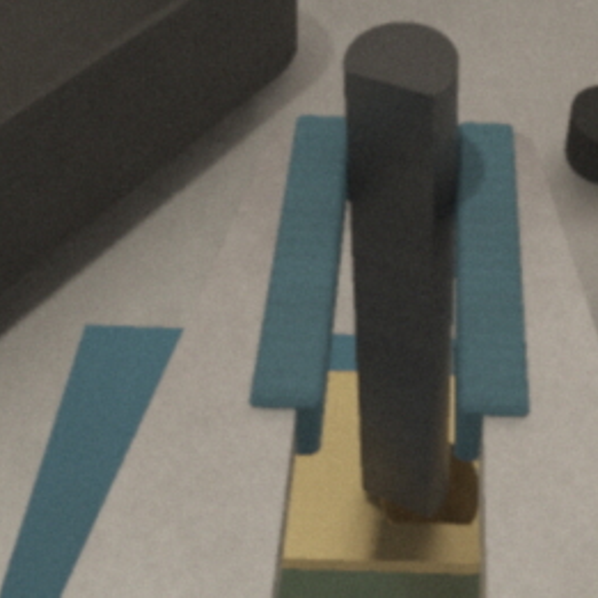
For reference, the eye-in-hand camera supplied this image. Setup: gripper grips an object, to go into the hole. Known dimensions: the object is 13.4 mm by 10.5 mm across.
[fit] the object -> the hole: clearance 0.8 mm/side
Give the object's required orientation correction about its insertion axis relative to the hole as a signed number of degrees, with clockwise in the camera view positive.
-20°
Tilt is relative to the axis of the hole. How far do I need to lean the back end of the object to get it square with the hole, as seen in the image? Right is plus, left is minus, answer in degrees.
3°
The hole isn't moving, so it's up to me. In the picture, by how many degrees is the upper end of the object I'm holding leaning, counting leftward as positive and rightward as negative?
3°
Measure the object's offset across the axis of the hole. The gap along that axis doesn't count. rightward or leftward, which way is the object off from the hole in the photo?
leftward
